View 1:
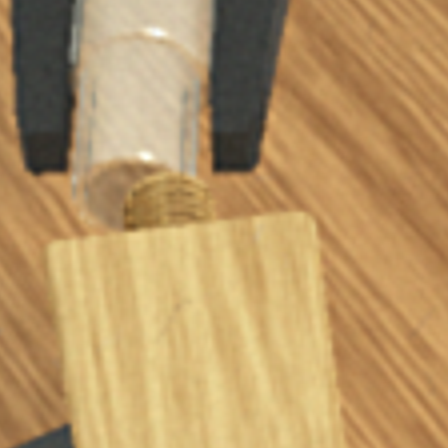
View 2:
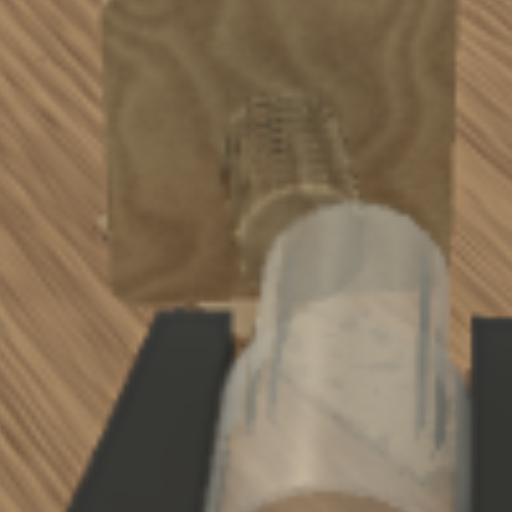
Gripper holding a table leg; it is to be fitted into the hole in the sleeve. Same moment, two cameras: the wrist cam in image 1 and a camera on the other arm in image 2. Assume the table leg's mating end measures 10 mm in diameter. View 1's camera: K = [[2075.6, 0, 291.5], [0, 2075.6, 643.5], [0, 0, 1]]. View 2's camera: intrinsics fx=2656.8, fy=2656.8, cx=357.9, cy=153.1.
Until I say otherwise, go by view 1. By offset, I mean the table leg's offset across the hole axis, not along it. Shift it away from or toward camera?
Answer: Away

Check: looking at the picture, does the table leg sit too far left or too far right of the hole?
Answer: Too far right

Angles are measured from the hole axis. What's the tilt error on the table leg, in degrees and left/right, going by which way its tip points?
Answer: 9° left

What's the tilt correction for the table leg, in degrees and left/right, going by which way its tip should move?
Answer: 9° right
